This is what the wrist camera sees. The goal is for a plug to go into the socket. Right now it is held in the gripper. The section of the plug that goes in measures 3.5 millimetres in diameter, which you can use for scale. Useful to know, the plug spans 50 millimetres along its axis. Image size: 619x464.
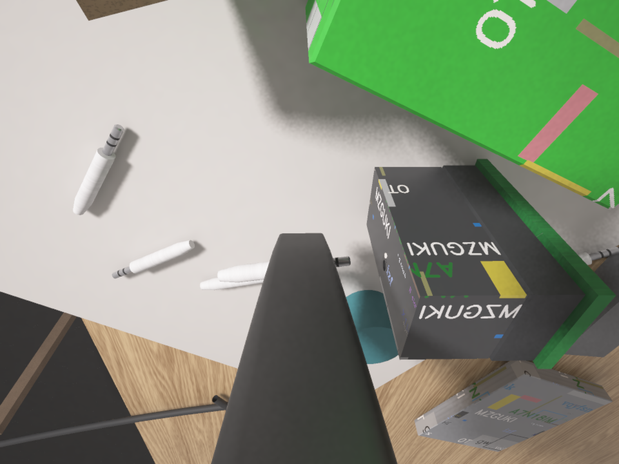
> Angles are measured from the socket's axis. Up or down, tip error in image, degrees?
Up 6°
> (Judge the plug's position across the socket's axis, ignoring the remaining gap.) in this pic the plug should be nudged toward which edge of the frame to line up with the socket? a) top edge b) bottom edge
b
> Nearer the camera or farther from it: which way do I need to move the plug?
Farther from it.
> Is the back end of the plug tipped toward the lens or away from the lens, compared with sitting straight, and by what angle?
Away from the lens, 10°
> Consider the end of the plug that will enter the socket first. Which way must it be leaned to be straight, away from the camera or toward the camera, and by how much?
Away from the camera, 10°
